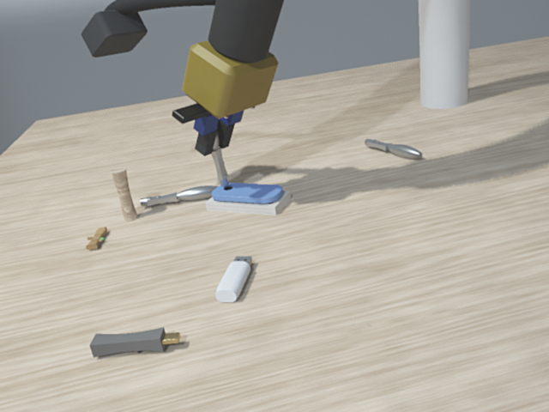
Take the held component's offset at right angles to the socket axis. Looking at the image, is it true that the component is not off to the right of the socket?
Yes
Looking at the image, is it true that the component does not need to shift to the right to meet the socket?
No
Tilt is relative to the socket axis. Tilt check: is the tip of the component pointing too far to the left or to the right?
right
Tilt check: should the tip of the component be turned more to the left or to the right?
left
